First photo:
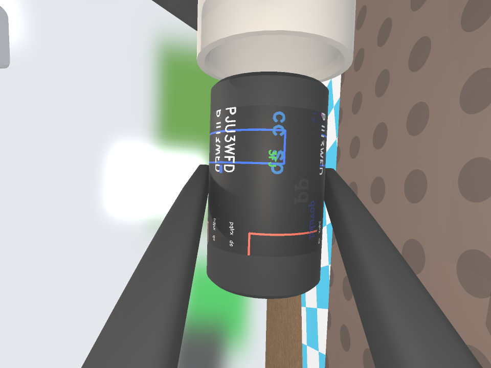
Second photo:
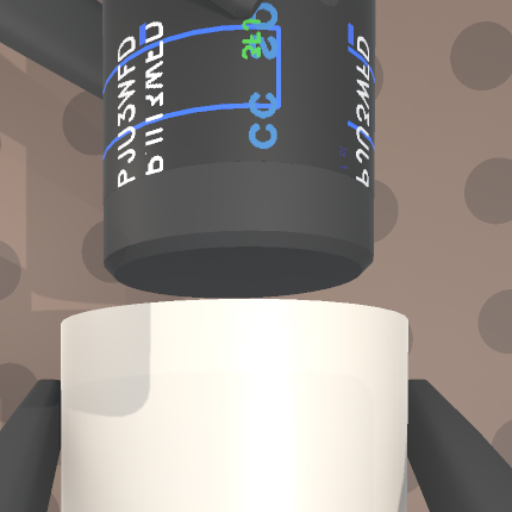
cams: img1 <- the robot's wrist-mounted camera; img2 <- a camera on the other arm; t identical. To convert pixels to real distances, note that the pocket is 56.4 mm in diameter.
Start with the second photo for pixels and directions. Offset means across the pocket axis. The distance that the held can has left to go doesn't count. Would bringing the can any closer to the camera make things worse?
Yes
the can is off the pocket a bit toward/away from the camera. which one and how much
toward, 1.2 mm
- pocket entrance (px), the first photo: [272, 67]
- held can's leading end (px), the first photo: [269, 89]
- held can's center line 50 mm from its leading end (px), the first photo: [265, 200]
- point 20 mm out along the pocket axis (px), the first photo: [271, 112]
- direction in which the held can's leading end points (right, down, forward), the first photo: [0.03, -1.00, -0.06]
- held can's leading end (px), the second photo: [236, 277]
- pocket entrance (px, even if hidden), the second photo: [230, 328]
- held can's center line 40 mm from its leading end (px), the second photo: [236, 71]
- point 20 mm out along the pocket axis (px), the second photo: [231, 227]
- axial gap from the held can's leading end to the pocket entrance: 9.8 mm
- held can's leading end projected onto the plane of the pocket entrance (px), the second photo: [236, 327]
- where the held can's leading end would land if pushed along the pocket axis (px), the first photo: [269, 67]
